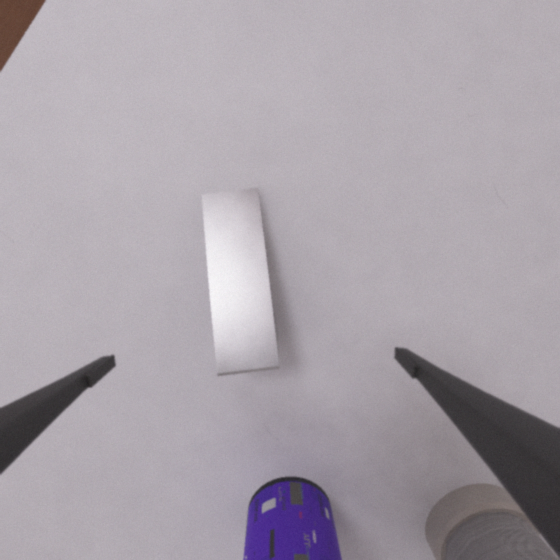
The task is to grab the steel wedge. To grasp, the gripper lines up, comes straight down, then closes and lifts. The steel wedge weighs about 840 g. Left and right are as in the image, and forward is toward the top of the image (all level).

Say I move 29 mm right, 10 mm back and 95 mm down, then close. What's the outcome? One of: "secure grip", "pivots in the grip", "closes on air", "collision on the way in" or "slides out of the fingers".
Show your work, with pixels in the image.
Open fingertips: (229, 311) and (379, 308)
Their height above the table: 10 mm
Way in: a finger hits the steel wedge at (223, 326).
Answer: collision on the way in
